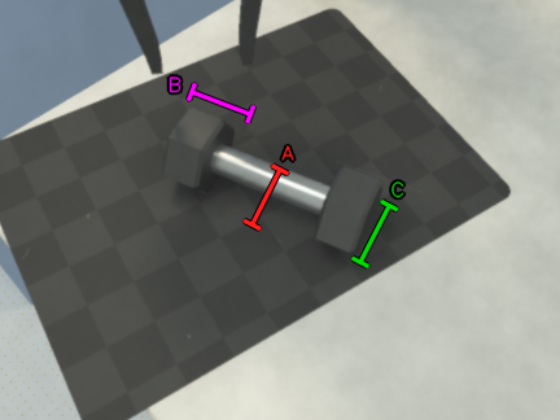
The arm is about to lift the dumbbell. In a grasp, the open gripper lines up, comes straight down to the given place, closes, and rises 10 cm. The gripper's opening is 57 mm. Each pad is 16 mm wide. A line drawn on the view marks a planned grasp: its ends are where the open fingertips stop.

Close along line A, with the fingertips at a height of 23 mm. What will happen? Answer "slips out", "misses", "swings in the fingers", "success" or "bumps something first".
success
